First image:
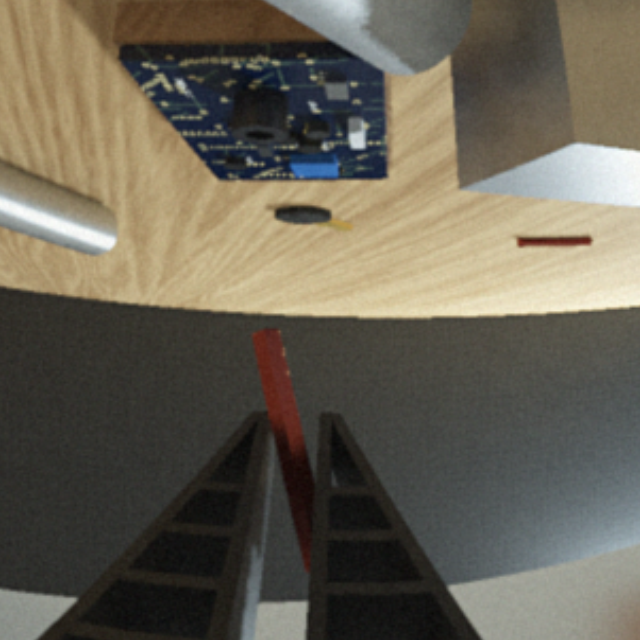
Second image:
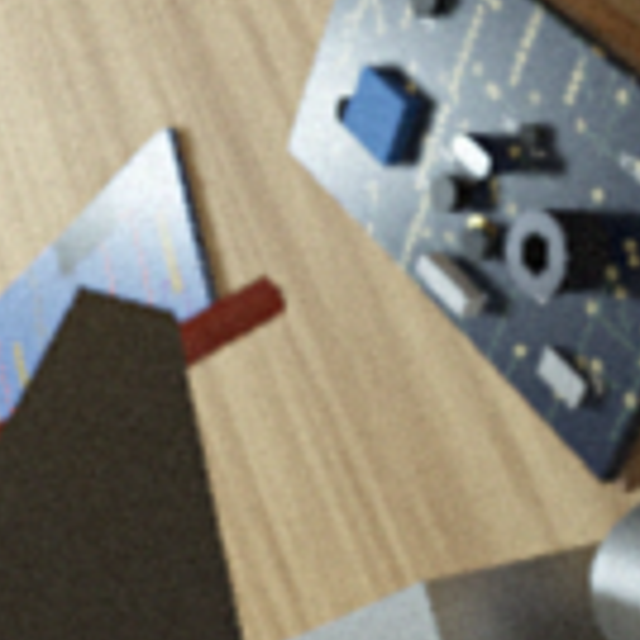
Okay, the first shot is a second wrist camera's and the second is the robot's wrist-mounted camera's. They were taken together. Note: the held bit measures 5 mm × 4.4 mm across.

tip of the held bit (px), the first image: [265, 333]
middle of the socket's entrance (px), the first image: [259, 135]
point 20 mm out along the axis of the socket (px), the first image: [255, 247]
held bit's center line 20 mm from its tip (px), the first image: [291, 449]
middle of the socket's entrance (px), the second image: [535, 253]
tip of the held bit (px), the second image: [273, 295]
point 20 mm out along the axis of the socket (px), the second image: [392, 265]
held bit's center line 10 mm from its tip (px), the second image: [197, 337]
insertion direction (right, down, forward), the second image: [0.82, -0.03, 0.58]
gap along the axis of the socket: 34.5 mm
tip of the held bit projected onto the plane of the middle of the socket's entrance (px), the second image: [531, 272]
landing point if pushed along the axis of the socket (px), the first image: [271, 134]
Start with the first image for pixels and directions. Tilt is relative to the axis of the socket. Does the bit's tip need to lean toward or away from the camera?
It needs to lean toward the camera.
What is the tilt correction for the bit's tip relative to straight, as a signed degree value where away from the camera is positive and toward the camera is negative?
-17.3°
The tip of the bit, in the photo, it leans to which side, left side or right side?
left
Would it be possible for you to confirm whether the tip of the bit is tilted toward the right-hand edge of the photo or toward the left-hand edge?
It is tilted toward the left-hand edge.
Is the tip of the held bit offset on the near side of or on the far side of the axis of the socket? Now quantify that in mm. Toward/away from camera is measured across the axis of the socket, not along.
0.9 mm to the near side
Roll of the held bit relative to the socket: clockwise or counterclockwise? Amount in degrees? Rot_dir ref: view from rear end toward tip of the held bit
Hard to tell from this view: somewhere between 14.0 degrees clockwise and 16.0 degrees counterclockwise. A closer look or another angle would help.
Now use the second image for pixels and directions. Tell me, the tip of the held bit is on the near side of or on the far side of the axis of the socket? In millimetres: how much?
0.9 mm to the far side
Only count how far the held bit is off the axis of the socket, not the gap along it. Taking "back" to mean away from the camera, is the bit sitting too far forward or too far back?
too far back
